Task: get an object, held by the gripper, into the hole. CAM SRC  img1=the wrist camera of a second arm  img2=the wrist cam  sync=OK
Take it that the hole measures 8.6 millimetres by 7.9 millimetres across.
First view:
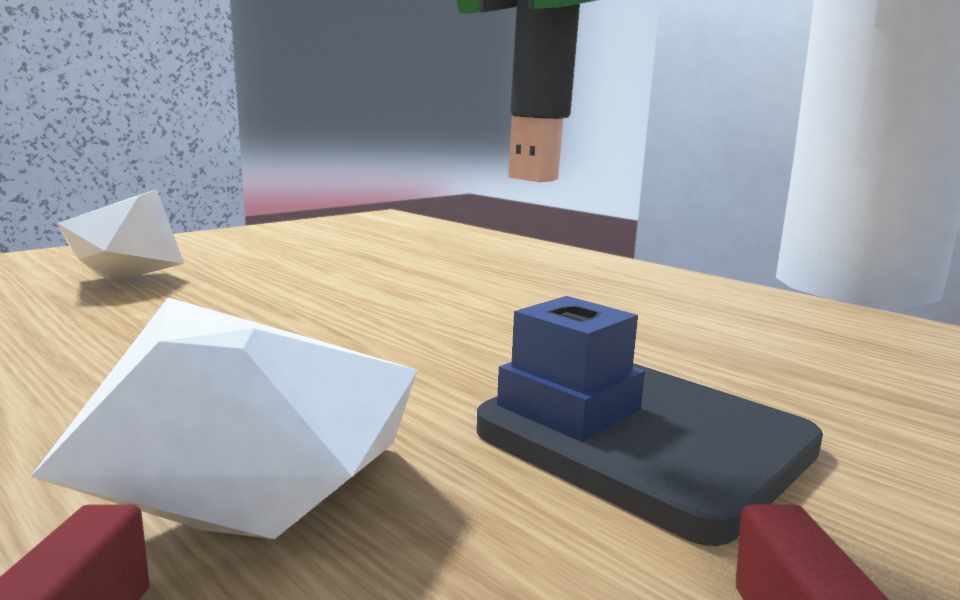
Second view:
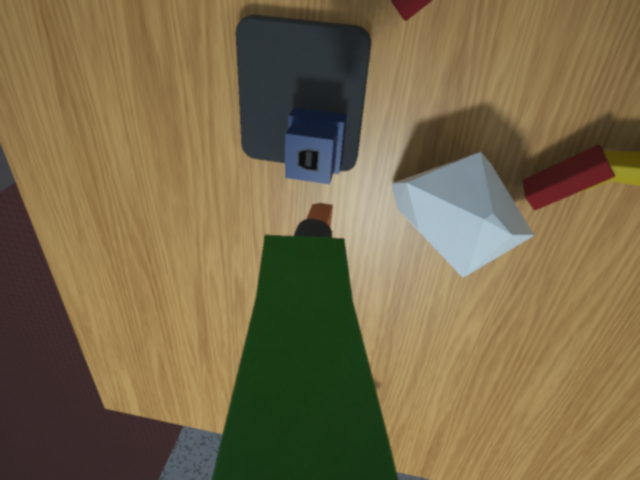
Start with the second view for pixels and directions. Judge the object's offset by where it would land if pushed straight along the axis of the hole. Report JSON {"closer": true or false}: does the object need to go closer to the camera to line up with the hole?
{"closer": true}
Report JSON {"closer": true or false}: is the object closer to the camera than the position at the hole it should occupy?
{"closer": false}
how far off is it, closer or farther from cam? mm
farther, 0.9 mm
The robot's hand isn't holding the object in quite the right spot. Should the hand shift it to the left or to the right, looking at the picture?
It should shift it to the left.
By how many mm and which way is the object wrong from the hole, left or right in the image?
12.0 mm right
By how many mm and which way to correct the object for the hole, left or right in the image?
12.0 mm left
